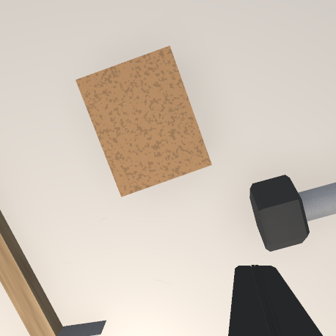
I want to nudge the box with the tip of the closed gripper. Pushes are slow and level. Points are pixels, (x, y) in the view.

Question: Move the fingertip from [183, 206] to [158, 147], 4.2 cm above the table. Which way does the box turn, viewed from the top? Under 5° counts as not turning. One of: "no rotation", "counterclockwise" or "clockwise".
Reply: no rotation
